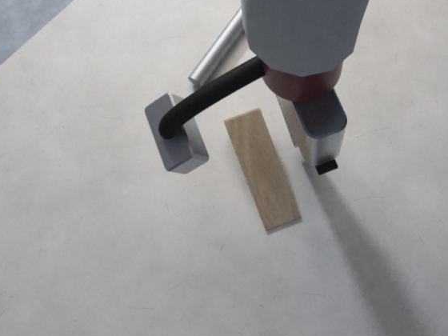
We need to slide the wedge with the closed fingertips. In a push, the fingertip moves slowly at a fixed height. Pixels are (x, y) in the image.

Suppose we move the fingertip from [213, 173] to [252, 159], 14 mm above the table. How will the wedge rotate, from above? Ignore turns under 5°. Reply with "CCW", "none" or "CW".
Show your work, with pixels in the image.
In the image, it goes mostly right.
The center of mass is at [257, 157].
The push's line passes through the center of mass.
Pushing right, through the center of mass, slides it with almost no turn.
Answer: none
